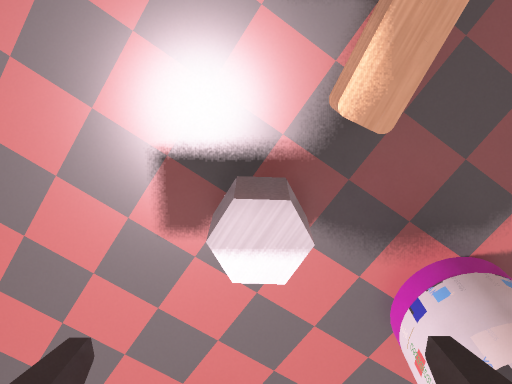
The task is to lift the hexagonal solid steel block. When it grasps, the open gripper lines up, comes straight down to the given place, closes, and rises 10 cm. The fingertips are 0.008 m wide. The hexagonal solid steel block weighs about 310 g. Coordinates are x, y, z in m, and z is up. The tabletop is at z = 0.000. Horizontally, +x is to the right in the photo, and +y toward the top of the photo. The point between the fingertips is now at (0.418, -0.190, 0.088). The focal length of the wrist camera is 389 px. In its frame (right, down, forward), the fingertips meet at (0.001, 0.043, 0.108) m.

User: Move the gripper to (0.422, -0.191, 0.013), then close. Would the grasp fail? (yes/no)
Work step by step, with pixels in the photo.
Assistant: Open fingertips: (167, 230) and (370, 229)
Their height above the table: 0.013 m
Way in: clear.
The fingers overlap it by 0.016 m from their tips.
Width at the pads: 0.045 m
Once gripped, the pads press on it head-on.
Weight: about 310 g
Center of mass: (260, 228), 0.001 m horizontally from the middle of where it's gripped
The pads can hold that.
Answer: no

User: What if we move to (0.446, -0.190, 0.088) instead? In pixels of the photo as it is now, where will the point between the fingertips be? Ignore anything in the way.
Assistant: (360, 345)
